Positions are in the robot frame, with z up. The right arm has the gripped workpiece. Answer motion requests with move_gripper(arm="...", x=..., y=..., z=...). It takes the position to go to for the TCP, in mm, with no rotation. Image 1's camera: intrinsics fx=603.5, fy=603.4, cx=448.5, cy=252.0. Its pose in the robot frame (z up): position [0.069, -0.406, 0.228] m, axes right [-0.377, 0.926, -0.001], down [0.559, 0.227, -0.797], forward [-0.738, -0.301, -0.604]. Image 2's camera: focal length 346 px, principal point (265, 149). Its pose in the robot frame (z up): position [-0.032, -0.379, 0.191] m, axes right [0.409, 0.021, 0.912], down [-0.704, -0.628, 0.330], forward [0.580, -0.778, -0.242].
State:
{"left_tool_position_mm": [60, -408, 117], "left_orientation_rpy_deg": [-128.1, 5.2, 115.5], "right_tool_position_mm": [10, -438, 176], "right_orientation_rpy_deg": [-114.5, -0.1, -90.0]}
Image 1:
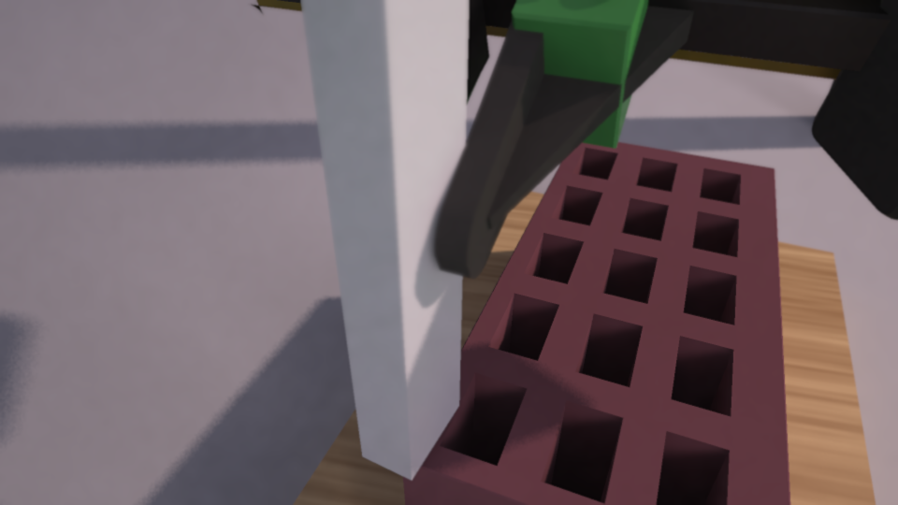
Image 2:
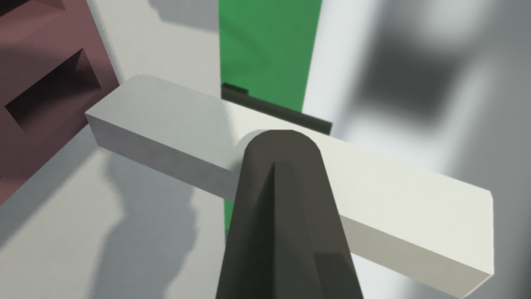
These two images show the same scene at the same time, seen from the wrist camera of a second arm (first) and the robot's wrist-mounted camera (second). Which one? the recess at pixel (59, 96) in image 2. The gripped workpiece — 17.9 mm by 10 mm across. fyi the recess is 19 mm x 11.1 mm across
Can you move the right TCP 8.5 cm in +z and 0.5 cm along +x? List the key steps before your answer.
Now at [10, -438, 176]
Move by [5, 0, 85]
x: 10 + 5 = 15
y: -438 + 0 = -438
z: 176 + 85 = 261
=> move_gripper(arm="right", x=15, y=-438, z=261)

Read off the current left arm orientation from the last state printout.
[-128.1, 5.2, 115.5]
